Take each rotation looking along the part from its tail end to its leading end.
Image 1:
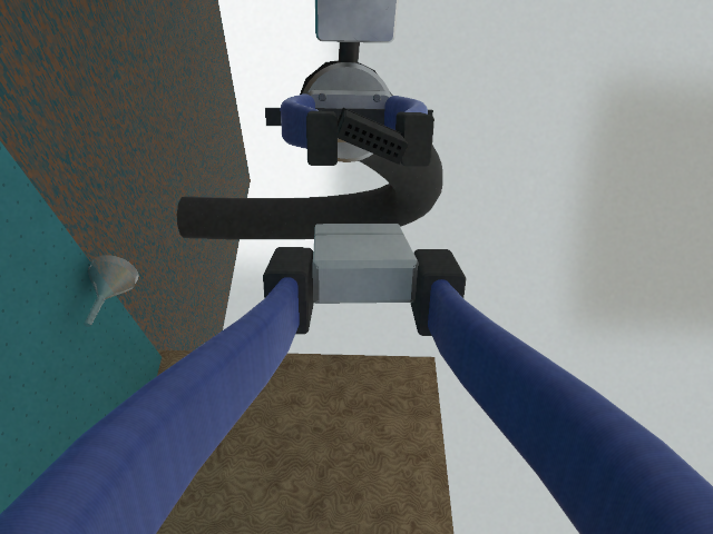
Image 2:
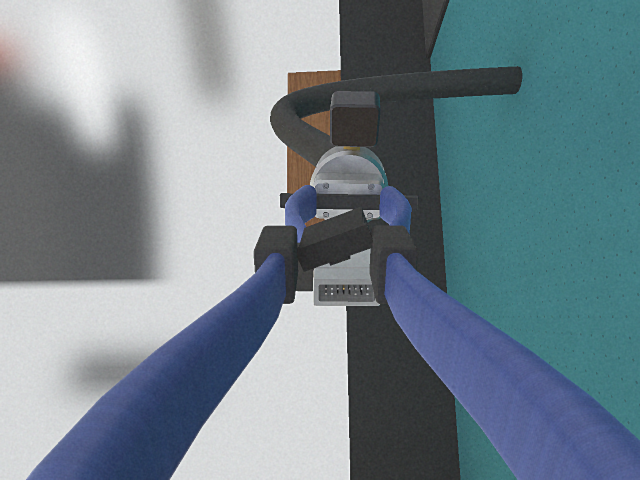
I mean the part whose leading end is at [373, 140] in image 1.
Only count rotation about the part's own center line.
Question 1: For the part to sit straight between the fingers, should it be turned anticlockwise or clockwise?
Clockwise
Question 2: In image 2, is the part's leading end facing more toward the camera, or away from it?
Away
